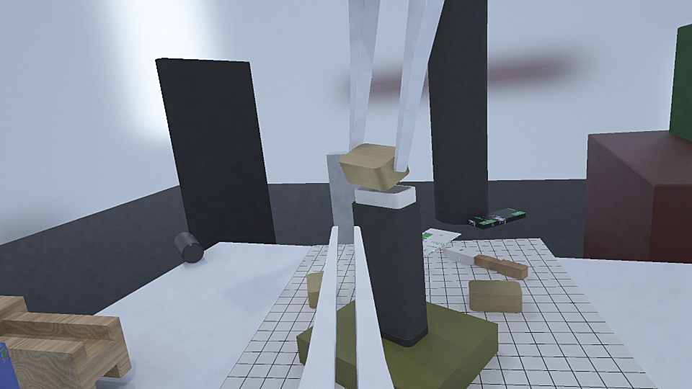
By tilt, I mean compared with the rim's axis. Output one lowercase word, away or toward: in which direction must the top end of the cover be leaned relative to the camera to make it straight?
away
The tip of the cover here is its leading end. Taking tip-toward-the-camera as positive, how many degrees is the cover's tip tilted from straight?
-16 degrees
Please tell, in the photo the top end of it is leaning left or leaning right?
left
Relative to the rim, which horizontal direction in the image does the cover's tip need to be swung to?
Left
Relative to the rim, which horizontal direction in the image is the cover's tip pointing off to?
Right
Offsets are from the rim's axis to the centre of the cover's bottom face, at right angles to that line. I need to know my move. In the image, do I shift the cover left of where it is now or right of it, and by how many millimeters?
Right of it, 3.3 mm
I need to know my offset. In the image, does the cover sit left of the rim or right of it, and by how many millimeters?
Left of it, 3.3 mm
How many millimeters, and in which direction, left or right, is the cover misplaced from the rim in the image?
3.3 mm, left
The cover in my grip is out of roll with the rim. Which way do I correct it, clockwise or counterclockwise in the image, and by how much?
Counterclockwise, by 10°.
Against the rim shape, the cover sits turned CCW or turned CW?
CW
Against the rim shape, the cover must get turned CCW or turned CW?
CCW
